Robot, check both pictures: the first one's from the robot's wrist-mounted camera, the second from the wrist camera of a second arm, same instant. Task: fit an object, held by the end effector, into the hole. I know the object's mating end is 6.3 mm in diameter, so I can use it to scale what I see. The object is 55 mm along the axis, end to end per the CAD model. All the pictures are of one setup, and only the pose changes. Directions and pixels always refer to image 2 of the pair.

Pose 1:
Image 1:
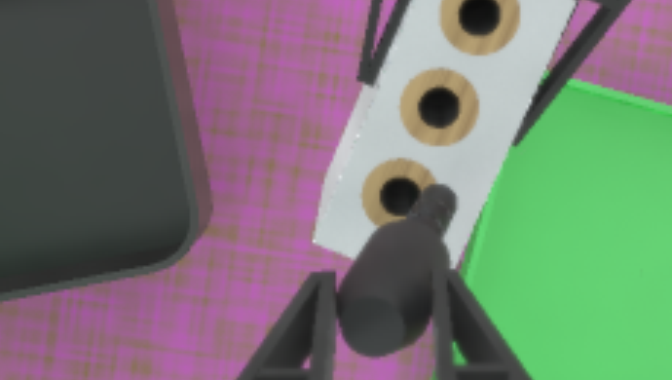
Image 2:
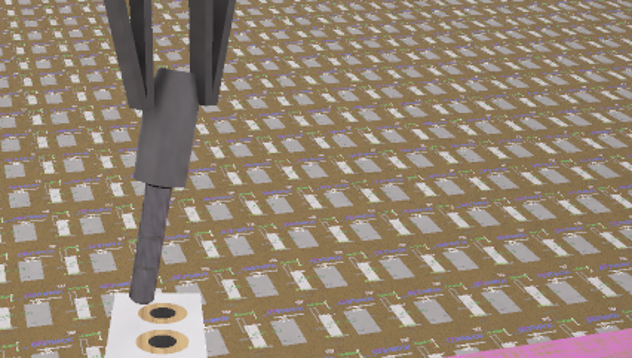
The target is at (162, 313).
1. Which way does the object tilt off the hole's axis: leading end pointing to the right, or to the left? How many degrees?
9° left
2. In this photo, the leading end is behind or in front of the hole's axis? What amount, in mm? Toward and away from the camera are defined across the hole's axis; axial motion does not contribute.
2.8 mm in front
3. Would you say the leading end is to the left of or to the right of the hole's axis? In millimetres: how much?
5.5 mm left
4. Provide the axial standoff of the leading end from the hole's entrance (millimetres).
4.6

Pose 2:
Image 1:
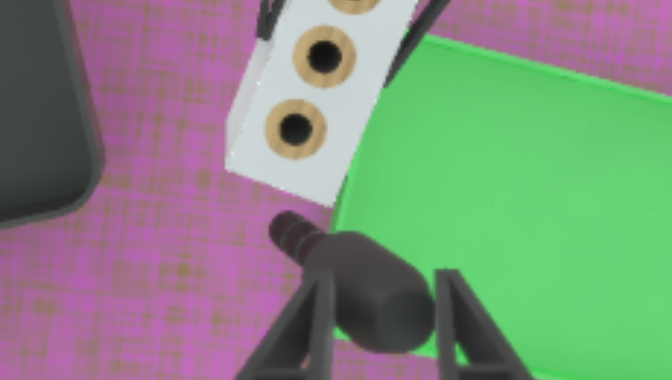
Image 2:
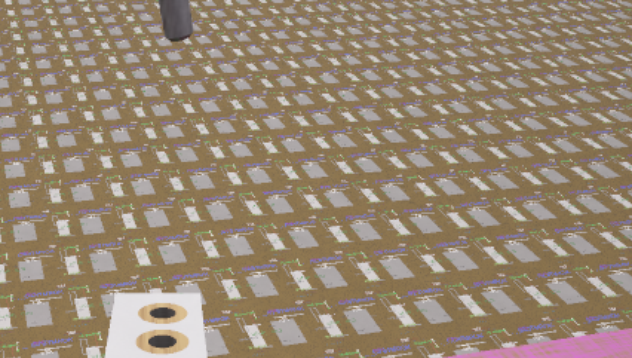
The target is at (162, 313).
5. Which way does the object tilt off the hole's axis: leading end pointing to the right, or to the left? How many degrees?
11° right
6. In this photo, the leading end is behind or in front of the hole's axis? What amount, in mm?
1.5 mm behind
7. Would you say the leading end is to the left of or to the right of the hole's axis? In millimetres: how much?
3.8 mm right
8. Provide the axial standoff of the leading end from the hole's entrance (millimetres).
64.7

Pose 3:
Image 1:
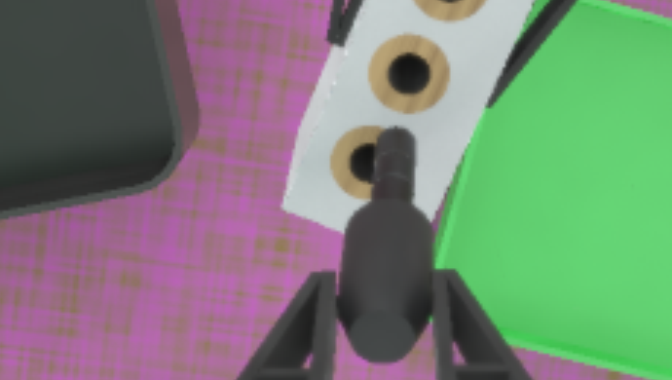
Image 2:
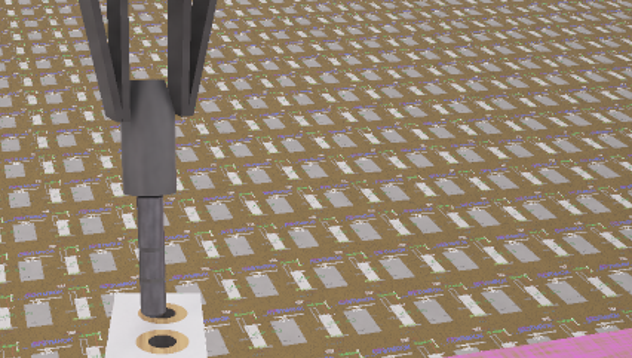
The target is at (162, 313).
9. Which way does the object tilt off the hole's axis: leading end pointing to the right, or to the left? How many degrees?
1° right
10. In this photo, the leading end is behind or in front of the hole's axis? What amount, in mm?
5.7 mm in front
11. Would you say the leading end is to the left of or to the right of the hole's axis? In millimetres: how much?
2.3 mm left
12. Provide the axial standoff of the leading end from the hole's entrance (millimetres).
2.2

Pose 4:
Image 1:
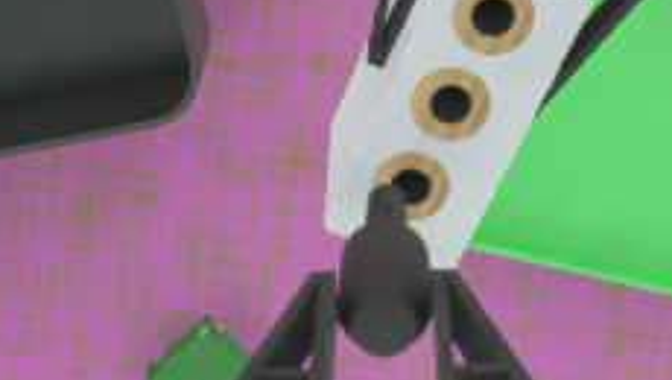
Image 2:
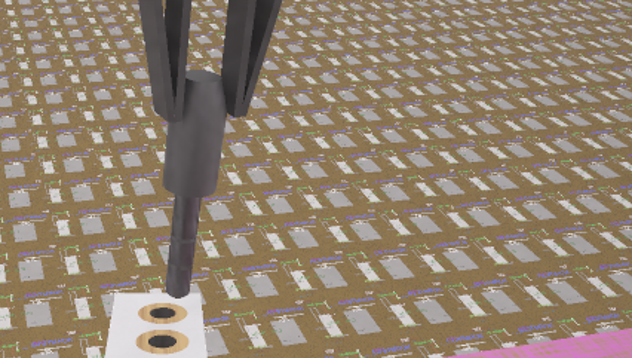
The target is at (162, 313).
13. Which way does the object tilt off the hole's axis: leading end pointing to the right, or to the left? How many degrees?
5° left
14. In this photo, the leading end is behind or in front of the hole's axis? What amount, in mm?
1.5 mm behind
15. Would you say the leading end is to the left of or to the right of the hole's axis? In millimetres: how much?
3.7 mm right
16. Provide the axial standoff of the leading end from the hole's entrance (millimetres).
4.8

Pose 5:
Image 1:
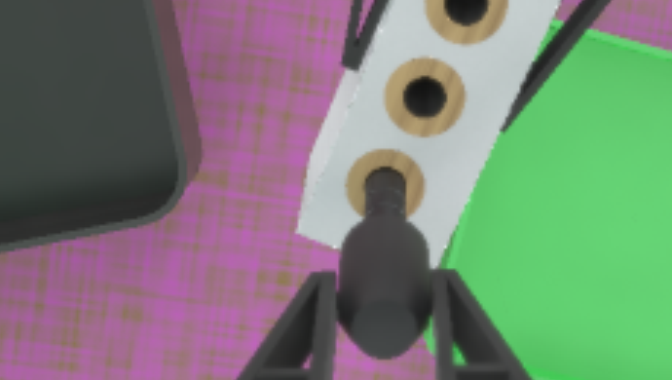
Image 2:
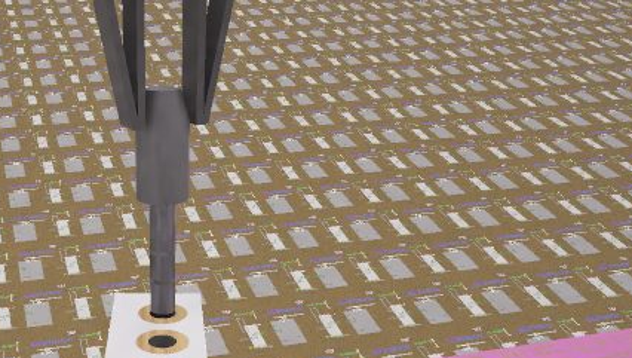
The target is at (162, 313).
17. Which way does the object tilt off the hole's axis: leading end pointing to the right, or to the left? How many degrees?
0°
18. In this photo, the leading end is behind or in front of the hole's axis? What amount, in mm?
0.0 mm
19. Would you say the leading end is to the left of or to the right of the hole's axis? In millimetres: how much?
0.0 mm
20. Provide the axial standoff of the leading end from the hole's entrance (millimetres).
0.2
